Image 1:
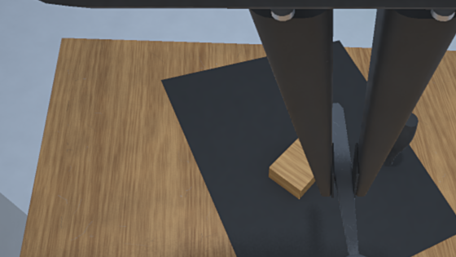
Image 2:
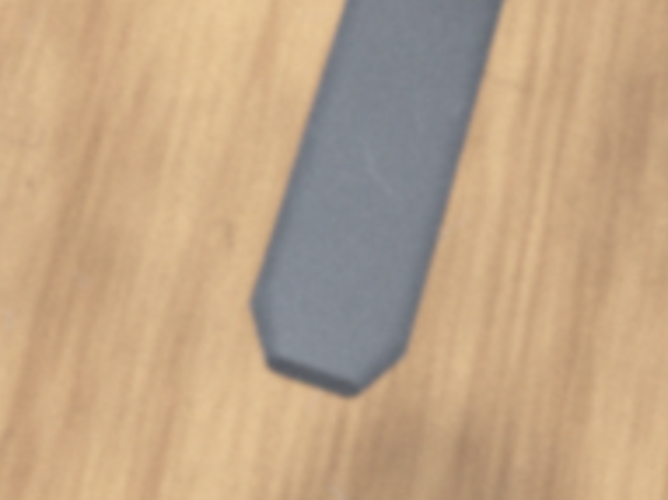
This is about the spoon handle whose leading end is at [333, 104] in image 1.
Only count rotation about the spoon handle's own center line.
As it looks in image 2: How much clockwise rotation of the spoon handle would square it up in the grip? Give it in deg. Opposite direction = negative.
-3
